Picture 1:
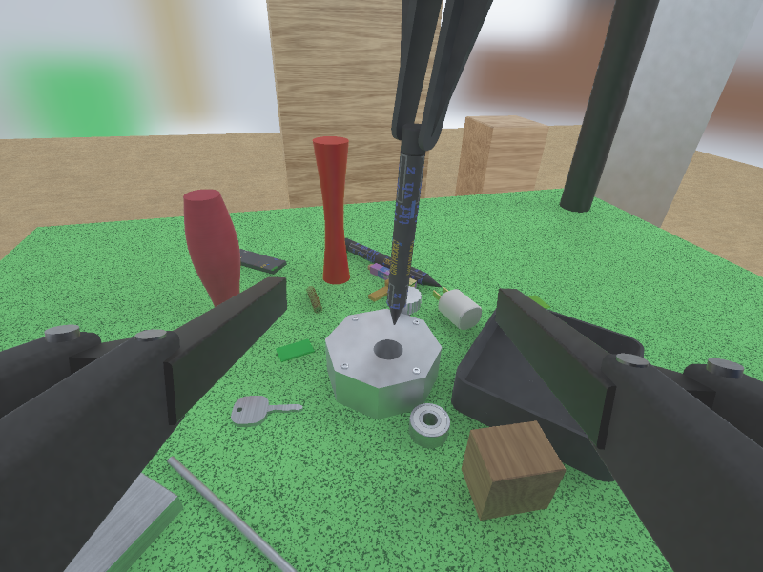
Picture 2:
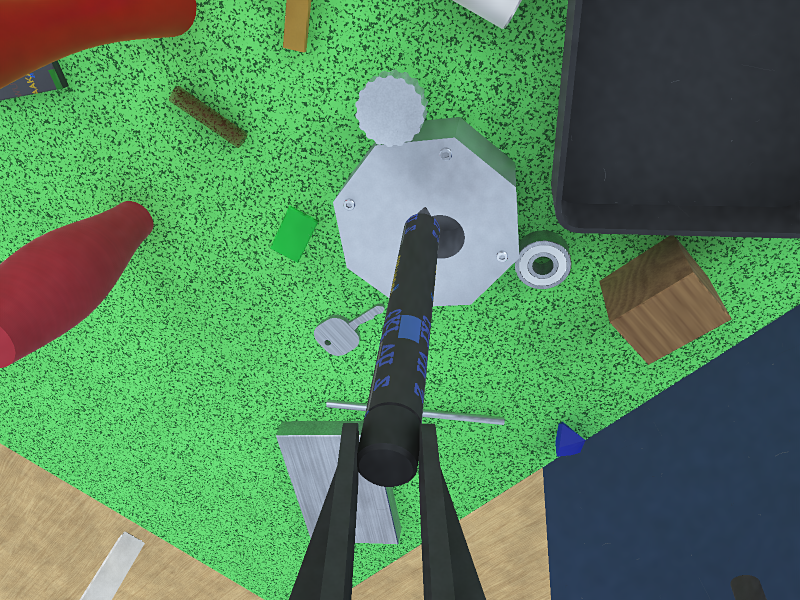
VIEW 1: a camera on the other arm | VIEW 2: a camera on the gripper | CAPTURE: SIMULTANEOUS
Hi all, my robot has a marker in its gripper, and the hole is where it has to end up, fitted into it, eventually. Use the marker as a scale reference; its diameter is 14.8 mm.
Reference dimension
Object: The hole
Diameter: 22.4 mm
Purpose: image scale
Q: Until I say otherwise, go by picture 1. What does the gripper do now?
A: Tilt the marker's rear end 2.1° to the left and 2.3° away from the viewer, pivoting on its leading end. Shift the marker 4 mm to the left and 19 mm toward the viewer. Then guide it straight in.
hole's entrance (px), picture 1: [388, 349]
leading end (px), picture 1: [394, 324]
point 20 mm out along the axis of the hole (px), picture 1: [389, 328]
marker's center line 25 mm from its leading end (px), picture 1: [397, 299]
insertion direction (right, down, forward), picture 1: [-0.03, 0.84, 0.54]
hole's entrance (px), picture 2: [440, 237]
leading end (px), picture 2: [425, 208]
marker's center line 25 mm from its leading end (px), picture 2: [421, 234]
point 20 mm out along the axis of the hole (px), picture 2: [436, 257]
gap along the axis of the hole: 9 mm
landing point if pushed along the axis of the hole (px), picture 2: [427, 200]
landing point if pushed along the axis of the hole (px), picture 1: [393, 333]
